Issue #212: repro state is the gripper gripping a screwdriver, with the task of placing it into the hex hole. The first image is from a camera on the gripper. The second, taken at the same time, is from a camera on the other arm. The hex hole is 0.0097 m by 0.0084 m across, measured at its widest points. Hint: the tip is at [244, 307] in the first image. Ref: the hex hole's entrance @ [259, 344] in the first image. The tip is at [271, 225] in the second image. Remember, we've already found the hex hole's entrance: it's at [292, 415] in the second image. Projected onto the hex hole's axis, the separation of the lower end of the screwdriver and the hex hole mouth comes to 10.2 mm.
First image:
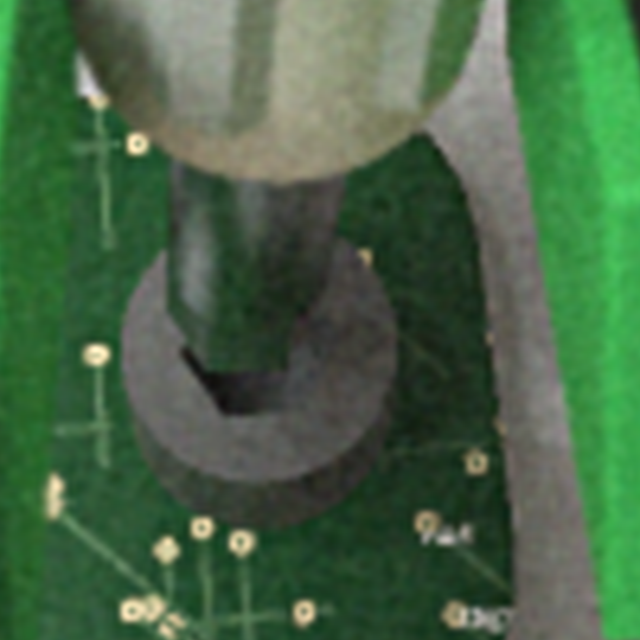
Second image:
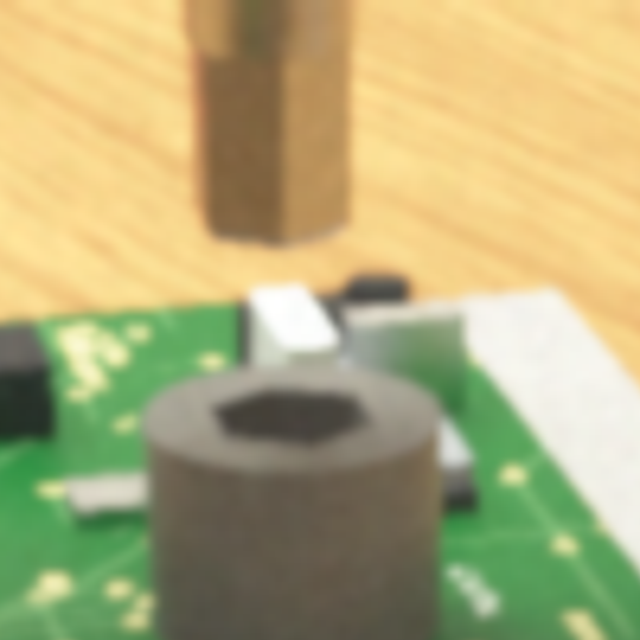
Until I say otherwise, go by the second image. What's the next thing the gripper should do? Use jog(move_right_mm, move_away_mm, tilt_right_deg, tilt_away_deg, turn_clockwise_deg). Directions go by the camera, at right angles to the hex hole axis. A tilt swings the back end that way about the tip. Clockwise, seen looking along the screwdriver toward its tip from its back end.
jog(0.9, -0.7, -1, 2, -3)
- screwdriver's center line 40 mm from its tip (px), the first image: [269, 42]
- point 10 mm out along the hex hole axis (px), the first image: [257, 294]
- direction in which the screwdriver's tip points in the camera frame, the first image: [-0.09, 0.46, 0.88]
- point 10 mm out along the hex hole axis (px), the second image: [288, 232]
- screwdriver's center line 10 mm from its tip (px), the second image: [269, 34]
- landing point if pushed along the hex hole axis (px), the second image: [275, 411]
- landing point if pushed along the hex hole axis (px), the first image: [246, 358]
